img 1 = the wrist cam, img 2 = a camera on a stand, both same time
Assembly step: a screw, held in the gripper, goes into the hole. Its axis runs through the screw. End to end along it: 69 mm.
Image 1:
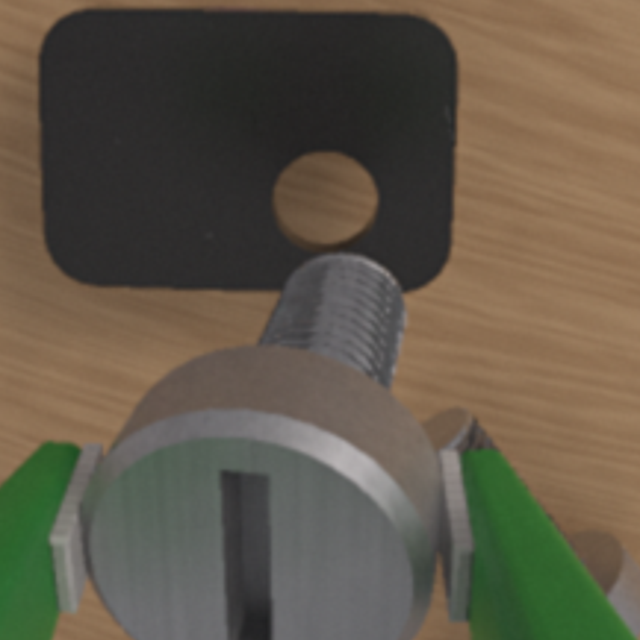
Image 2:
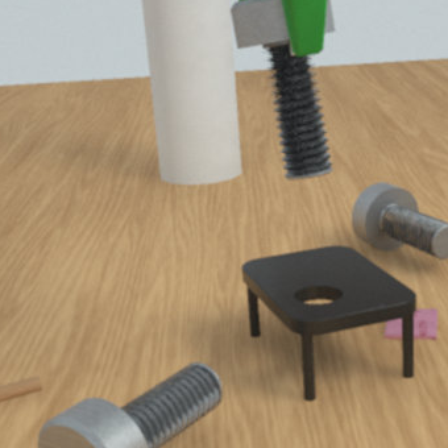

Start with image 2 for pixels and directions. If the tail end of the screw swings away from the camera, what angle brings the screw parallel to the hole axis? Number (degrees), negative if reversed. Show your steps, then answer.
If it were straight, the screw would be seen about 76° from end-on
It's seen about 82° from end-on
Its tail end leans 82 - 76 = 6° away from the camera, so its tip points towards the camera
=> -6

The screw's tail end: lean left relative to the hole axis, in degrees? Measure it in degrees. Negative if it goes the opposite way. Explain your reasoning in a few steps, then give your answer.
Tip at x=309, y=174
50 mm back along its center line: x=287, y=46
If it were straight, that would be at x=303, y=45
The difference has a component of 16.1 px left
At about 2.63 px/mm, that's 16.1 / 2.63 = 6.1 mm
Its tail end leans asin(6.1 / 50) = 7° that way, so its tip points right
=> 7

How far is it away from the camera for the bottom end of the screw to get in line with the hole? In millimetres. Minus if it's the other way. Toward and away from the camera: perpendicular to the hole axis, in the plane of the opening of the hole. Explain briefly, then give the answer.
Image 2: tip at x=309, y=174, hole at x=318, y=294
Image 1: tip at x=343, y=309, hole at x=325, y=203
Let g be the gap along the axis, d the offset away from image 2's camera, and s the offset to the right in image 2
s ≈ -1.4 mm
In image 2 it looks 47.7 mm out along the axis: 0.93 g + 0.37 d = 47.7
In image 1 it looks 3.5 mm across the axis (right is positive): -0.94 d + 0.34 s = 3.5
Solving: g = 53.0 mm, d = -4.2 mm
=> 4.2
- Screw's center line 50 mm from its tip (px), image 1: x=282, y=481
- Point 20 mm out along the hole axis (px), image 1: x=324, y=231
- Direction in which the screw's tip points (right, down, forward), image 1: [0.14, -0.22, 0.97]
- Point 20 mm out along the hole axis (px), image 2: x=316, y=249
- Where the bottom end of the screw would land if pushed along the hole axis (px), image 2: x=315, y=298
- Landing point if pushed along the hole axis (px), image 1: x=342, y=217
